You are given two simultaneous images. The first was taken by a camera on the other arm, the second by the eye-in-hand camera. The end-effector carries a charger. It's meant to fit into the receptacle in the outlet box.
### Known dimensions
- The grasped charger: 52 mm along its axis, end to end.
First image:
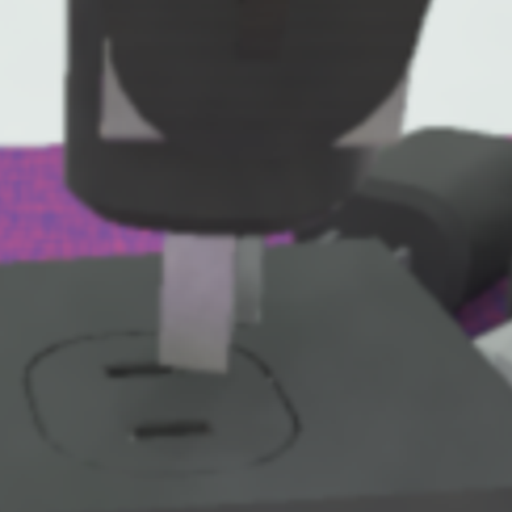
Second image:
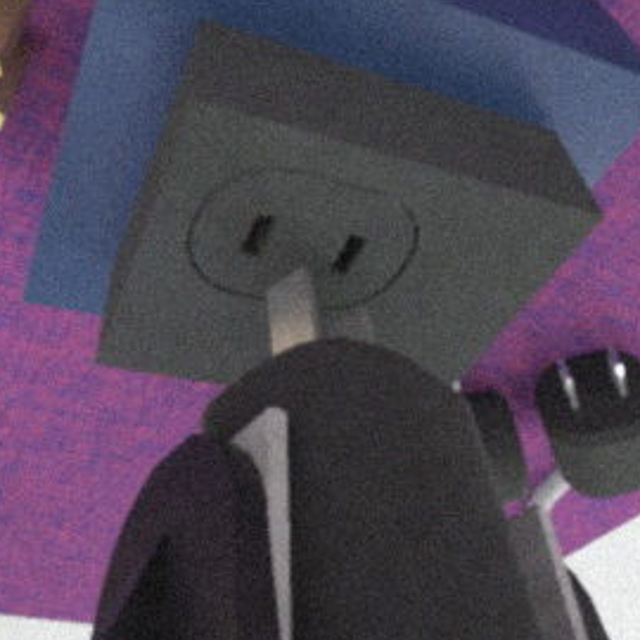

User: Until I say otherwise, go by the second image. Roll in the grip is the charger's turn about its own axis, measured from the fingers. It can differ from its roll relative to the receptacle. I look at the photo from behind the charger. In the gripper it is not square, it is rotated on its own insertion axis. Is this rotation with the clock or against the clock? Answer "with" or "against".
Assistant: with

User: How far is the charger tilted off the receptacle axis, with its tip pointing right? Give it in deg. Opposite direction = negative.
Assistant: -2.8
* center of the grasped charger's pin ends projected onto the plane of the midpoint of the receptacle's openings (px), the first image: (208, 373)

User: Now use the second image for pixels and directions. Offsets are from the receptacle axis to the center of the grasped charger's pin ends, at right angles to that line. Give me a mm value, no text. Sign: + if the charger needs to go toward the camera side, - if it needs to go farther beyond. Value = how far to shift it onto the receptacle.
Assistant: 7

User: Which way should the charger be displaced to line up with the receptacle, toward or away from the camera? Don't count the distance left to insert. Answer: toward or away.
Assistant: toward
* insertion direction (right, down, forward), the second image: [-0.08, -0.62, 0.78]
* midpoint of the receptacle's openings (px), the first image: (156, 397)

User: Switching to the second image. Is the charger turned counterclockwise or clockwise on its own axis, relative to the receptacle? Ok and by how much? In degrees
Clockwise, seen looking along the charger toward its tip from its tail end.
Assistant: 27.4° clockwise
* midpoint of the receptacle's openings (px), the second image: (303, 245)

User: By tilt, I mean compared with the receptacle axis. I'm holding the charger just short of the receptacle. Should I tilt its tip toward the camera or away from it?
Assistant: Away from the camera.

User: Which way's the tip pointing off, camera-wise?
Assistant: Toward the camera.
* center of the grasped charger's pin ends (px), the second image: (318, 299)
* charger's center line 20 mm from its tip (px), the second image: (343, 442)

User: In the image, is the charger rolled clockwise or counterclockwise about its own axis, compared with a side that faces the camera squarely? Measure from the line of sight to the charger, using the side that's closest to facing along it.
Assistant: counterclockwise
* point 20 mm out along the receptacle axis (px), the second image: (317, 380)
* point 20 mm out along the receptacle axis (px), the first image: (167, 199)
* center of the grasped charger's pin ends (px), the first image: (210, 345)
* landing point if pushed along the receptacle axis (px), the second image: (316, 281)
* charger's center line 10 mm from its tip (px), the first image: (216, 246)

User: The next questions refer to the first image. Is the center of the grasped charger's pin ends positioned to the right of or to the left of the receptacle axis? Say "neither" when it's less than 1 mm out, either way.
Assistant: right
